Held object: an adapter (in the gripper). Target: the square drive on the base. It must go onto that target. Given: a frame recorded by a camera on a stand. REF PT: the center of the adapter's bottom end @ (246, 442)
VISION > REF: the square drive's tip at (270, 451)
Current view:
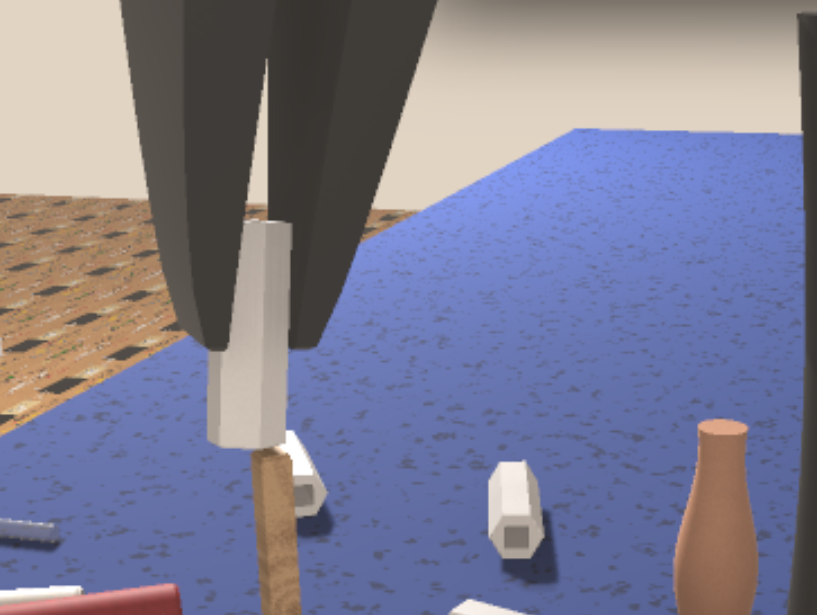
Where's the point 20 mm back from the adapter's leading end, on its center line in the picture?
(248, 338)
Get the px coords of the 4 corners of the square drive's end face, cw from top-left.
(252, 450), (278, 445), (288, 453), (262, 458)
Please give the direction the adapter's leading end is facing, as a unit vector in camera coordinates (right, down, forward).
[-0.06, 0.98, 0.18]
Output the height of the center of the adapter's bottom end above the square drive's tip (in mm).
2.4
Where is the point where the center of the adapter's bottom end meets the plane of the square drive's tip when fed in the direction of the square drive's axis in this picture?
(246, 454)
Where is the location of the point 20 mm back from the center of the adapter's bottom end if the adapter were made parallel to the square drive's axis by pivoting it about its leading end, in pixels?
(238, 341)
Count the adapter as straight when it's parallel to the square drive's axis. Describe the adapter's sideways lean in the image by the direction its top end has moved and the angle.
Right, 5°
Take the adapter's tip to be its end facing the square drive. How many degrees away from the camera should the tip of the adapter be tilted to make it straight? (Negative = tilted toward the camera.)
8°
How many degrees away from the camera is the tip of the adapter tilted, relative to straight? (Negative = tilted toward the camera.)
-8°
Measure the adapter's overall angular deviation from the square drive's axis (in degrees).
10
